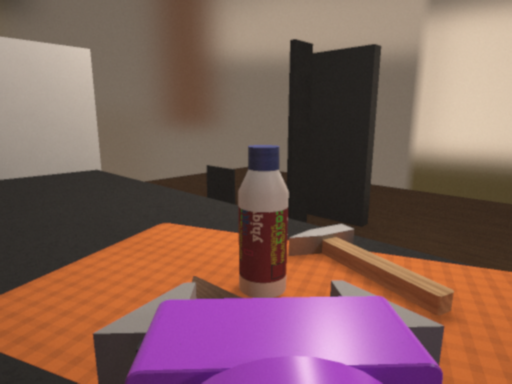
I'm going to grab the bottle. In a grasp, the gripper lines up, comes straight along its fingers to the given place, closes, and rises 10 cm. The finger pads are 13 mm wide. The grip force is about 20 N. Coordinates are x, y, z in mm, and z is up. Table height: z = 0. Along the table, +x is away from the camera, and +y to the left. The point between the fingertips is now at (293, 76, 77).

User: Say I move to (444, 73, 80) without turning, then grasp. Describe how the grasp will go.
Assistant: It's held firmly, and lifts cleanly.
